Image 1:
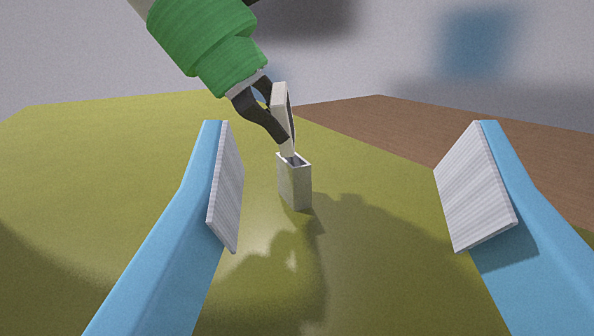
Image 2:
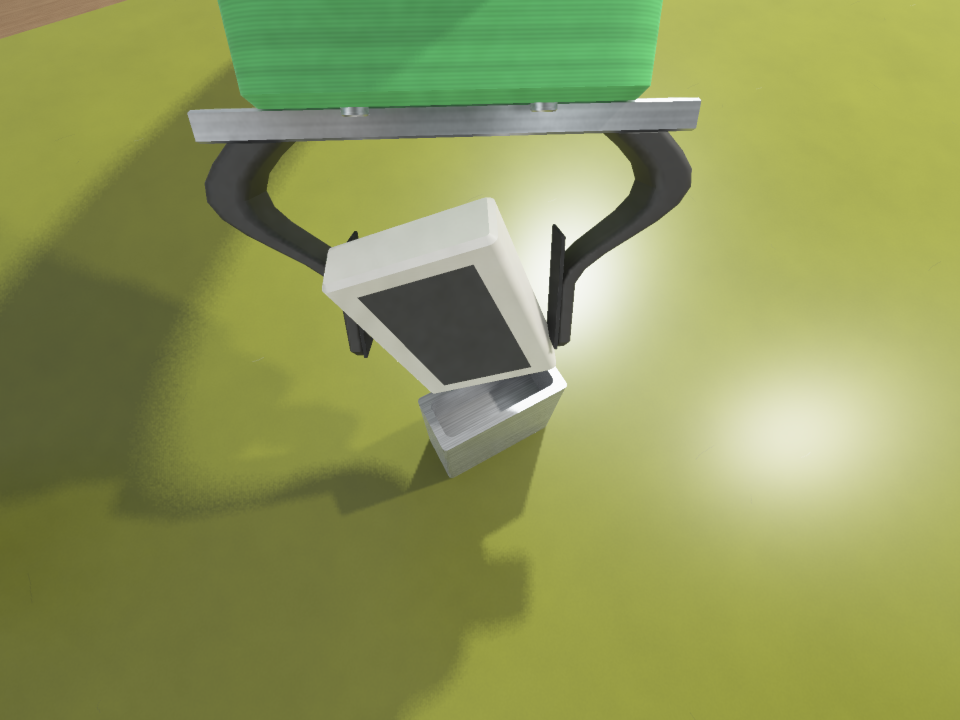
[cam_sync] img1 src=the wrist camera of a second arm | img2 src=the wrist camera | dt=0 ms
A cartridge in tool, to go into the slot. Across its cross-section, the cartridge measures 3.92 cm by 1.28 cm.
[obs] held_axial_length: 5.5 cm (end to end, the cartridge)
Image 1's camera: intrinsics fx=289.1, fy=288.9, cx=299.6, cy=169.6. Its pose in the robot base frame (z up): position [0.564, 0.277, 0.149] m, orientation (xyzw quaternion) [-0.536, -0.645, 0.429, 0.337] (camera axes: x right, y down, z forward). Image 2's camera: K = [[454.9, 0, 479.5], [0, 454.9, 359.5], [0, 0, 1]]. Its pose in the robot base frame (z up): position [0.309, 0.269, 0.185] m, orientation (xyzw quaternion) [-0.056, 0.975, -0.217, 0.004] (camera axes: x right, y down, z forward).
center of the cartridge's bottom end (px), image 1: (288, 144)
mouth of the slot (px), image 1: (292, 158)
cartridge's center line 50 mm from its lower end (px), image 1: (279, 98)
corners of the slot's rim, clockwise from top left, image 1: (278, 153), (291, 151), (307, 164), (293, 167)
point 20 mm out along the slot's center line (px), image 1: (291, 138)
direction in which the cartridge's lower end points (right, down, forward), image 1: [0.12, 0.71, 0.70]
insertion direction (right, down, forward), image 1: [0.03, 0.91, 0.41]
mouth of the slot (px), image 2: (493, 392)
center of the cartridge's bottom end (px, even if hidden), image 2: (491, 364)
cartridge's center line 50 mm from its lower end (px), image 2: (414, 258)
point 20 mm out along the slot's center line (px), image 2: (496, 367)
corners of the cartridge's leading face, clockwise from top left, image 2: (435, 362), (548, 336), (552, 367), (435, 391)
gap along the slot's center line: 15.1 mm
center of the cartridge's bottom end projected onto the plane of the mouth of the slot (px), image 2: (489, 383)
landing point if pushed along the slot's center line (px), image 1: (289, 158)

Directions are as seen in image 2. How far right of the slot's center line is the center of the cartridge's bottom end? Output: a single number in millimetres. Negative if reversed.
-1.6

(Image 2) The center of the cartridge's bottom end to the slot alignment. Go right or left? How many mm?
right, 1.6 mm

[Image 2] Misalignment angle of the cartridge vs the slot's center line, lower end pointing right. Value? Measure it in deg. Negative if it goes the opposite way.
21

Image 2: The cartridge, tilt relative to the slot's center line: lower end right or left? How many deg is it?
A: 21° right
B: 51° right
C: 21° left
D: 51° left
A

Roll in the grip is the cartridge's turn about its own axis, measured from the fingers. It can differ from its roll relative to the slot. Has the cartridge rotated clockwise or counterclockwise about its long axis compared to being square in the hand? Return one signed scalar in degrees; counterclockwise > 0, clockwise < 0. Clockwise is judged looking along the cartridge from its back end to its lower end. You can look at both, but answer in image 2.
-1

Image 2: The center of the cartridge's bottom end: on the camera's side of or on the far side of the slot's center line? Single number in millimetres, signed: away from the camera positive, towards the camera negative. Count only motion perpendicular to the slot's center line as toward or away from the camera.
3.0

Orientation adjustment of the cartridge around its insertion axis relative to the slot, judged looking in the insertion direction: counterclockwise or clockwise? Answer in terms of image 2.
counterclockwise

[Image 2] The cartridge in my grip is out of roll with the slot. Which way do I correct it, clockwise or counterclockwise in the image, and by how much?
Counterclockwise, by 26°.

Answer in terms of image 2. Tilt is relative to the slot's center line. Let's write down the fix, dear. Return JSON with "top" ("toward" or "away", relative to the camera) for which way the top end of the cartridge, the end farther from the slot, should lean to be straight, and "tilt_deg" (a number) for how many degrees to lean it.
{"top": "toward", "tilt_deg": 2}
